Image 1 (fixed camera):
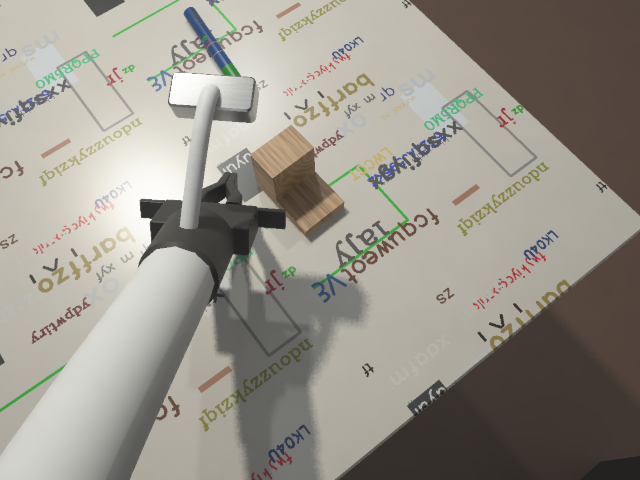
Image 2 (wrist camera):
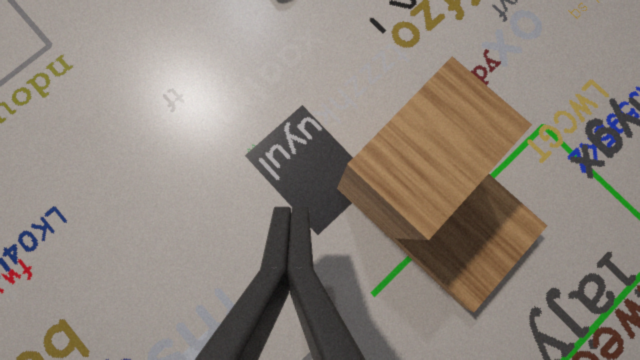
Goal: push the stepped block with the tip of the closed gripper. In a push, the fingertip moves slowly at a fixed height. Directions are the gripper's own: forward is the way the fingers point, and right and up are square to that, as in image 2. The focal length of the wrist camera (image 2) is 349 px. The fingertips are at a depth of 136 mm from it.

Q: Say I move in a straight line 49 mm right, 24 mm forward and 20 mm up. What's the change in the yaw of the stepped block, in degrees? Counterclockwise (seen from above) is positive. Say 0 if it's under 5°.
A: -30

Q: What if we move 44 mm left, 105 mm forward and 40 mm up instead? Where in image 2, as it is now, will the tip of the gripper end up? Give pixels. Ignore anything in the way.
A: (216, 25)

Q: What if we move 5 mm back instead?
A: (291, 231)

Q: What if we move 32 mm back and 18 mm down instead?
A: (290, 323)

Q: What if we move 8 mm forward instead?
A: (293, 206)

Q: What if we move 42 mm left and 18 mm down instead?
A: (196, 251)
